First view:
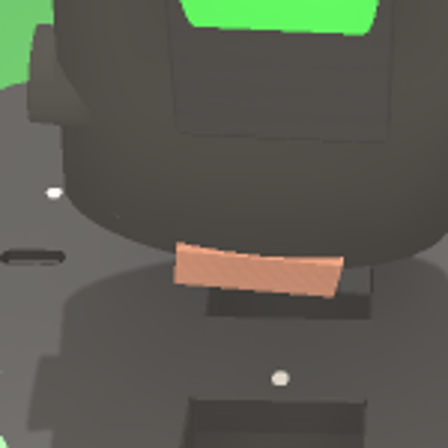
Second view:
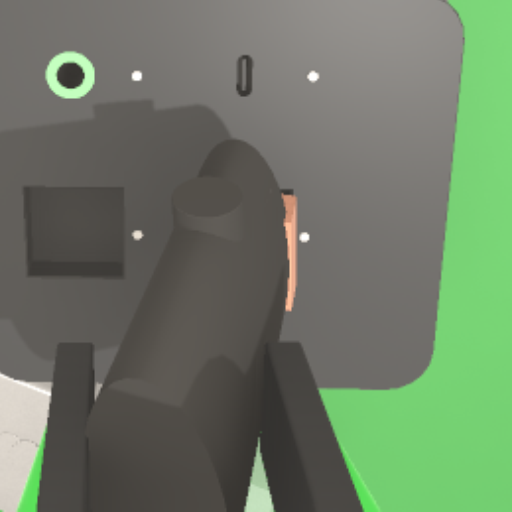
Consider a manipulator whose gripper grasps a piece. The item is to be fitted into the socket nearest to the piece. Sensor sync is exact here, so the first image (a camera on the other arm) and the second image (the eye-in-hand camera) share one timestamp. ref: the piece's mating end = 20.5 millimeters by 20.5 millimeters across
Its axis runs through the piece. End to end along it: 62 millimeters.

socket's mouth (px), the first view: [294, 263]
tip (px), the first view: [258, 226]
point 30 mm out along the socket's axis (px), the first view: [284, 79]
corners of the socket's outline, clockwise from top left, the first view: [226, 212], [373, 216], [368, 318], [207, 314]
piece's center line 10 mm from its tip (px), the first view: [265, 186]
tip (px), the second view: [246, 229]
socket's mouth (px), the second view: [239, 235]
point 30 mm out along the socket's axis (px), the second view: [261, 321]
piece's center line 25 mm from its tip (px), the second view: [218, 317]
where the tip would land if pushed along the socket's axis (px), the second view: [242, 215]
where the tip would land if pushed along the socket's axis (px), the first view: [260, 260]
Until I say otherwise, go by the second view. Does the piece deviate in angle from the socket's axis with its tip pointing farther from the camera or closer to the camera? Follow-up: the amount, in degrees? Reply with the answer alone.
5.6 degrees closer
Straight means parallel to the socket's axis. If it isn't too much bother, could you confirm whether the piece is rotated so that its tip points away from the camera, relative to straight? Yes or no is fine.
No
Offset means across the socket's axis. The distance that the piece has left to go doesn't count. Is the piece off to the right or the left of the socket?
It's off to the right.
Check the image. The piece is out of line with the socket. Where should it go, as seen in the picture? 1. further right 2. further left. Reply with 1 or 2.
2
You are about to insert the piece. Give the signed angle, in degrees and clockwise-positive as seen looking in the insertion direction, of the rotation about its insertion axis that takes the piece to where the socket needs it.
+2.9°
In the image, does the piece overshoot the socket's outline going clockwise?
No.
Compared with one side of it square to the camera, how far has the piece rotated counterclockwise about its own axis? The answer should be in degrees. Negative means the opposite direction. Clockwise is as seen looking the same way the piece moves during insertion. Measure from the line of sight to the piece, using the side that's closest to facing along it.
15.1
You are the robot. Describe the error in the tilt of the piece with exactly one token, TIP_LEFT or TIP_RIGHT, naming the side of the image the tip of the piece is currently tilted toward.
TIP_RIGHT
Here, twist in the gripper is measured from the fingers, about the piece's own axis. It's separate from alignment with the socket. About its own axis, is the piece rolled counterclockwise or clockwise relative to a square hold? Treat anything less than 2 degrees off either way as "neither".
counterclockwise
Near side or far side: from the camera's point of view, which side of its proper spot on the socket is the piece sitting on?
Near side
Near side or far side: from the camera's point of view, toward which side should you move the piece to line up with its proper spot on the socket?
Far side
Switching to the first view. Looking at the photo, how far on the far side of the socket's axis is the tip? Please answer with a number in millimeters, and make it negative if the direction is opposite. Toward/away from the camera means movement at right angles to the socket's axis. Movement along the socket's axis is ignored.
1.0
